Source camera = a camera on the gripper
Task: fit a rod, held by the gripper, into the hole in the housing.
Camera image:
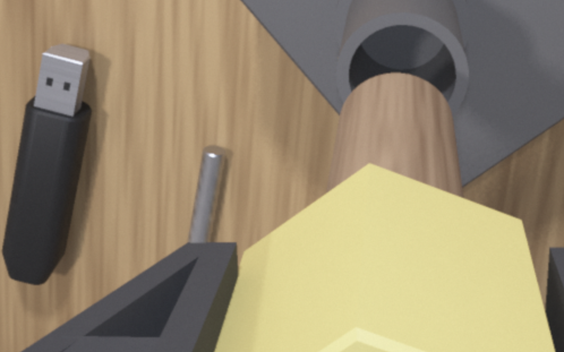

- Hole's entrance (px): [402, 76]
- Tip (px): [396, 126]
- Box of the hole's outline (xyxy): [348, 24, 456, 125]
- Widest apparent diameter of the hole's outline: 108 px
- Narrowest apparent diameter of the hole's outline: 100 px
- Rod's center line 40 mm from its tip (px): [392, 313]
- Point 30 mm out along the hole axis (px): [402, 171]
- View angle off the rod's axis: 24°
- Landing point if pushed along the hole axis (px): [396, 93]
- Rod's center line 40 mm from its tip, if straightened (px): [393, 313]

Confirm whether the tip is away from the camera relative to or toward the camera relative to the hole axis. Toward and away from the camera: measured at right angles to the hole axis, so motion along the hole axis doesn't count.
Away

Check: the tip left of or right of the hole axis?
Left

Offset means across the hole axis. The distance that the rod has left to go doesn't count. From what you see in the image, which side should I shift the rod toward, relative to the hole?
The right

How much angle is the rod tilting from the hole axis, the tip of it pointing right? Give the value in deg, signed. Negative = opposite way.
0
